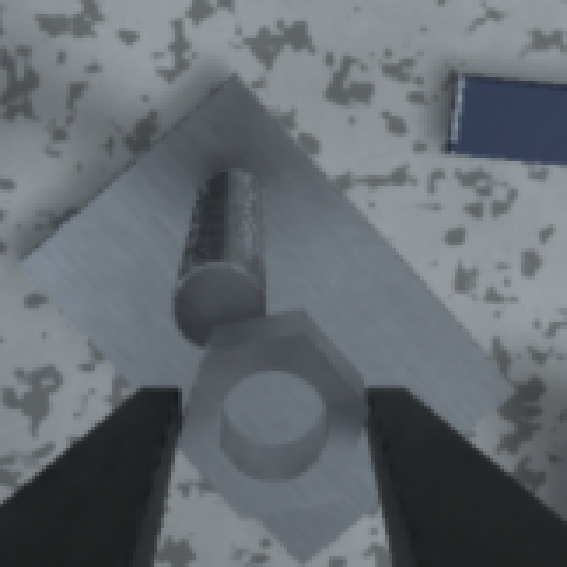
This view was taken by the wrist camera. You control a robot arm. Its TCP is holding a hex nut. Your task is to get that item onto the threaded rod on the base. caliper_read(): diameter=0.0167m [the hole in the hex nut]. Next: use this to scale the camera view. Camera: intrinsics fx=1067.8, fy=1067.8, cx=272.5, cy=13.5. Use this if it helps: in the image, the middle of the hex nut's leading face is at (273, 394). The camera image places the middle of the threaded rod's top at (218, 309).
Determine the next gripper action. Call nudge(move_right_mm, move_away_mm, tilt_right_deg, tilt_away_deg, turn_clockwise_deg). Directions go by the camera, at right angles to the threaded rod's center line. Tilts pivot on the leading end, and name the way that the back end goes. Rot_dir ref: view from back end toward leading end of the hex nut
nudge(-9.7, -12.4, 0, 7, 0)

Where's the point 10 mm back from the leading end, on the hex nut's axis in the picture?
(273, 417)

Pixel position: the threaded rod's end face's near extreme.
(220, 266)

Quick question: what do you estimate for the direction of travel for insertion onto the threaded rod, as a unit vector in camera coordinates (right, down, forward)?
[0.00, -0.12, 0.99]

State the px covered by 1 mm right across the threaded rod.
6.1

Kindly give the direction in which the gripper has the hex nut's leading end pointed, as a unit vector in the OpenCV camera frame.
[0.00, 0.00, 1.00]

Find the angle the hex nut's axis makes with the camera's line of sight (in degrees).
20

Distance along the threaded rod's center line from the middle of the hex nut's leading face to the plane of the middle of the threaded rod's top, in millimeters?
3.5 mm

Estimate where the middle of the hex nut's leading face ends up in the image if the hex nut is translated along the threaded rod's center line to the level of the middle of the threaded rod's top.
(273, 384)

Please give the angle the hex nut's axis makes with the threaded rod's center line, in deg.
7
